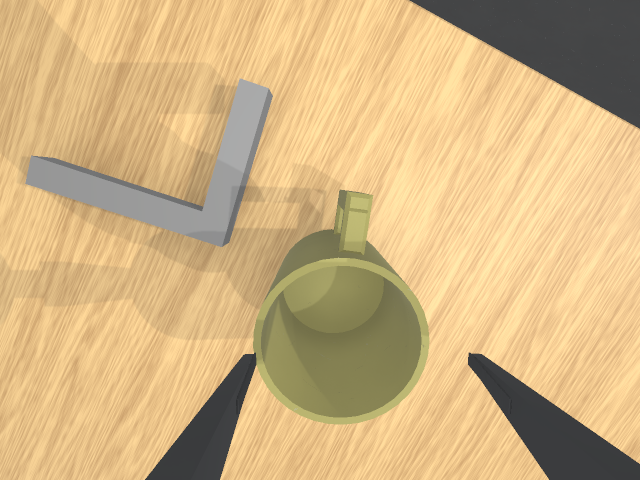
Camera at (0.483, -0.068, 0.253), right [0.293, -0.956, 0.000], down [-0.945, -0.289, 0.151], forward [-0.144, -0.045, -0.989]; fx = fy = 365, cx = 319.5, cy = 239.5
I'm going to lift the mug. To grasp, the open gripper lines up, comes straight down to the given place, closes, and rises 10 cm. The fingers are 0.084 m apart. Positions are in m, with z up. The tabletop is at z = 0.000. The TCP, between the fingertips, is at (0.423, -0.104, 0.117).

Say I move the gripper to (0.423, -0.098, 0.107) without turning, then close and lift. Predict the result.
The fingers miss it, and close on air.

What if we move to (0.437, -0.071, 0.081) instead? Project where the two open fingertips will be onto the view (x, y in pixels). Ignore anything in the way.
(210, 278) and (383, 278)

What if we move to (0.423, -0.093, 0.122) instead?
(224, 357) and (444, 356)

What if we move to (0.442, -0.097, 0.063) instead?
(270, 274) and (427, 274)

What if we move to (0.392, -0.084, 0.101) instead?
(201, 390) and (387, 390)

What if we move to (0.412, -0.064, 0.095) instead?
(172, 333) and (357, 333)

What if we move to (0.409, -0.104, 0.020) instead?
(276, 307) and (402, 307)

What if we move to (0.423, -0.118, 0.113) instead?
(290, 363) and (496, 363)
